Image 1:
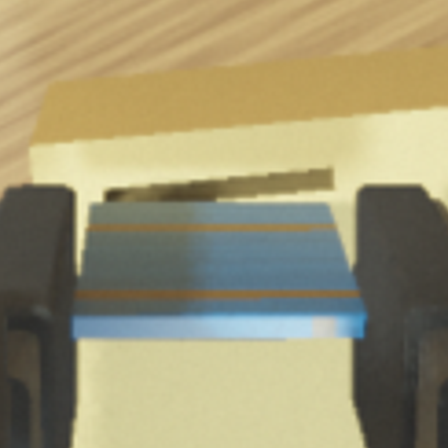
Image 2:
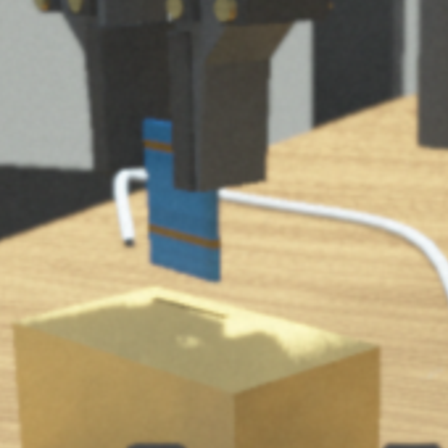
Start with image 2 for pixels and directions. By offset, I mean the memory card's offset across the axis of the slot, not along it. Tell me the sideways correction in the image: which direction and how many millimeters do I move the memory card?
Right, 0.9 mm
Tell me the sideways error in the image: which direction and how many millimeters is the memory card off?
Left, 0.9 mm
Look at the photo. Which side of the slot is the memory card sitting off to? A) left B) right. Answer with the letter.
A
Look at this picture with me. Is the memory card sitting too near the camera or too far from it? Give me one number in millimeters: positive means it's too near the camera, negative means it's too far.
-0.9 mm
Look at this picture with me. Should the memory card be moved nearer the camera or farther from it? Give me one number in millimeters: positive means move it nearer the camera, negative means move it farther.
+0.9 mm
